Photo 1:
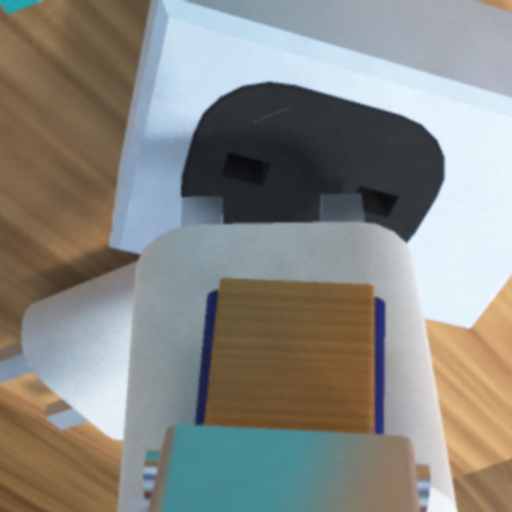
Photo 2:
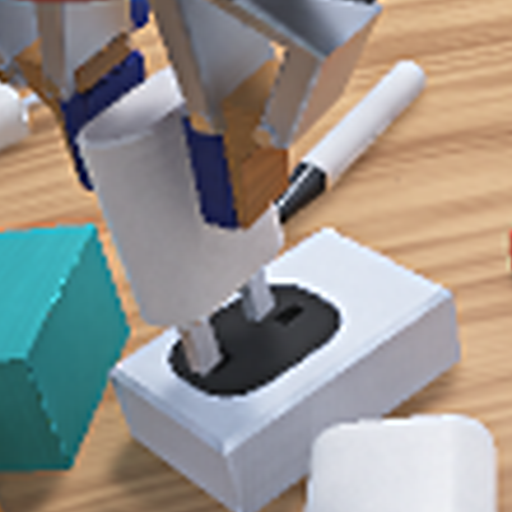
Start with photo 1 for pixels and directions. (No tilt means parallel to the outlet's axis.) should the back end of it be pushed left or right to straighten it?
left

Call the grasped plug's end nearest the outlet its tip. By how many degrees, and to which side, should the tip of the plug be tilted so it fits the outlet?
3° to the right

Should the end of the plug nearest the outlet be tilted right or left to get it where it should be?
right

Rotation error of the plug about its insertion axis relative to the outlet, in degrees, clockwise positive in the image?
-17

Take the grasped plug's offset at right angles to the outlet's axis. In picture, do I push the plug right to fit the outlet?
Yes

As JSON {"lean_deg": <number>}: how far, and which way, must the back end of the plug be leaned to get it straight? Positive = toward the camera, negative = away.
{"lean_deg": -6}
